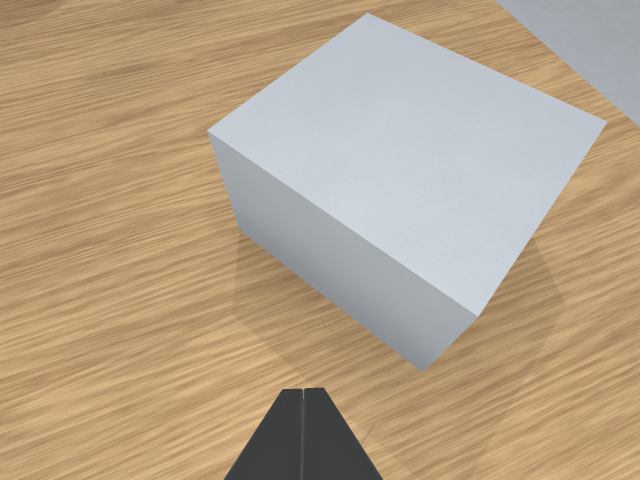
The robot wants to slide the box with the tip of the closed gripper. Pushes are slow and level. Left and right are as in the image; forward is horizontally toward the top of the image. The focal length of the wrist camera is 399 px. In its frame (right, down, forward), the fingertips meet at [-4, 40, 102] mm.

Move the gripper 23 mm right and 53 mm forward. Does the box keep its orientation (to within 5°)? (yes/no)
yes

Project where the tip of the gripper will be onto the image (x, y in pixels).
[377, 223]

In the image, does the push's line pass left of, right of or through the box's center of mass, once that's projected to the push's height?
Through it

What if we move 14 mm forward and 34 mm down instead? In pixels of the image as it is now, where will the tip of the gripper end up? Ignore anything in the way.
[307, 372]
